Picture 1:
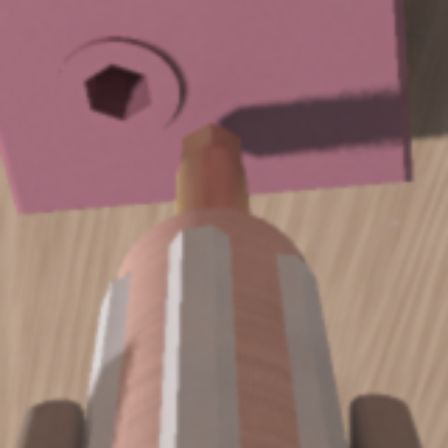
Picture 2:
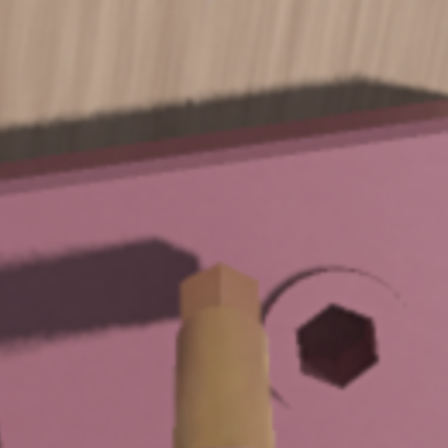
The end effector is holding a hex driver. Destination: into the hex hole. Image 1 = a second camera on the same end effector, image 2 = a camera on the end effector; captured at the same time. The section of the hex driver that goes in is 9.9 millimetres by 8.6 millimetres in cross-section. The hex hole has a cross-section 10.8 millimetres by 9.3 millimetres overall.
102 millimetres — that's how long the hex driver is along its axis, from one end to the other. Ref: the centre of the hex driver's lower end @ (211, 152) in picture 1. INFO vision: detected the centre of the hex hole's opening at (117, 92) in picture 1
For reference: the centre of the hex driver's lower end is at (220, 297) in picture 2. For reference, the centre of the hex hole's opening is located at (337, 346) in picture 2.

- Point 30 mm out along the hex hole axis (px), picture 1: (98, 234)
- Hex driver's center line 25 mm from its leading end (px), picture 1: (212, 226)
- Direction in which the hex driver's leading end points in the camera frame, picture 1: [0.00, -0.27, 0.96]
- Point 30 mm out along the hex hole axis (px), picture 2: (371, 428)
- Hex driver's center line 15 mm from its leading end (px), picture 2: (221, 370)
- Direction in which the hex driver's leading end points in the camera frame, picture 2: [0.00, -0.52, 0.85]
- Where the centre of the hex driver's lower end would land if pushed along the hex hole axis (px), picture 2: (218, 287)
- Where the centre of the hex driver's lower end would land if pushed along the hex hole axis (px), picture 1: (211, 132)

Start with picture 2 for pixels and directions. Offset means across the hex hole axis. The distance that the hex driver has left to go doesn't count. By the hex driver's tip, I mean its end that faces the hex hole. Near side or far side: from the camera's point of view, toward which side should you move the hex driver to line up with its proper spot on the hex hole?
Far side

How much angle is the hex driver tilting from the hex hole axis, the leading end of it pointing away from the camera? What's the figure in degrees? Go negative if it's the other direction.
-16

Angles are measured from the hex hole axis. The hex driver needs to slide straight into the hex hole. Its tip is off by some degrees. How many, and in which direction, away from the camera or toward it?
16 degrees, toward the camera.

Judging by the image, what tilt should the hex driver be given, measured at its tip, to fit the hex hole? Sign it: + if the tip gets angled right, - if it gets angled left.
-6°

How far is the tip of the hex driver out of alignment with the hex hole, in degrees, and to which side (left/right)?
6 degrees, right

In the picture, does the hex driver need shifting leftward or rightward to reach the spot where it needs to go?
It needs shifting rightward.

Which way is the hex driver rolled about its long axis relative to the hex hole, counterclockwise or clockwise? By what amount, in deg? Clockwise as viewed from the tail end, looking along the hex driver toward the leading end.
6° clockwise
